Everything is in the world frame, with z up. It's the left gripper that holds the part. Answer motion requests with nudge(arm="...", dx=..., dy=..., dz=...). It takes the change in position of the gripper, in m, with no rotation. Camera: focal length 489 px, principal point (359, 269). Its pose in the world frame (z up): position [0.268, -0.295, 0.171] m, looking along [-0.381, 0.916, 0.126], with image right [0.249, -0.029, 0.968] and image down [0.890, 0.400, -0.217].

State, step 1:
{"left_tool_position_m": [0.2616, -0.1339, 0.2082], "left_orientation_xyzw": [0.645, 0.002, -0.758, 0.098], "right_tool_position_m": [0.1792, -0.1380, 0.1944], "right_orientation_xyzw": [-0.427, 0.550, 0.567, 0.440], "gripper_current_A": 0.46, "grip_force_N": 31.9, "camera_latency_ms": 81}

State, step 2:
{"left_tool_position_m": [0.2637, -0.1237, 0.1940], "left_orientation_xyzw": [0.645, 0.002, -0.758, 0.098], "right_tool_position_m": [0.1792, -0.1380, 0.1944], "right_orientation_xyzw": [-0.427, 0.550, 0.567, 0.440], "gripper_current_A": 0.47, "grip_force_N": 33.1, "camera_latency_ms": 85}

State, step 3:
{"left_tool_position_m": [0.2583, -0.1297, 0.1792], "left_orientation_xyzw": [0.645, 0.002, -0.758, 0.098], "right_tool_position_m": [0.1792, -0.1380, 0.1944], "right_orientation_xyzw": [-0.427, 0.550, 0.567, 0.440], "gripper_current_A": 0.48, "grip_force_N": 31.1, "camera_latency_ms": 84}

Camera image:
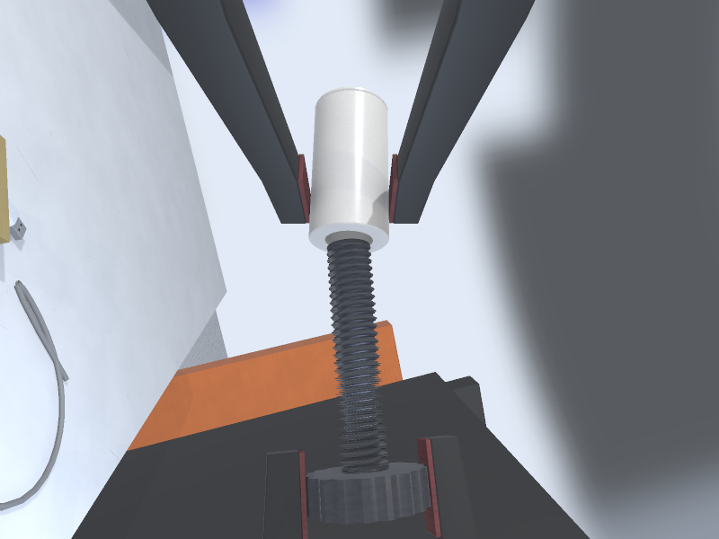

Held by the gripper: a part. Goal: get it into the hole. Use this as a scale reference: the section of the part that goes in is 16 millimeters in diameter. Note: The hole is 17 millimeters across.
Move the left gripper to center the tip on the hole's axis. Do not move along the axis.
nudge(arm="left", dx=0.0002, dy=-0.0019, dz=0.0002)

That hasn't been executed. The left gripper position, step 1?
[0.2616, -0.1339, 0.2082]

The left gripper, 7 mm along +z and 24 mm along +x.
nudge(arm="left", dx=0.0240, dy=0.0000, dz=0.0070)
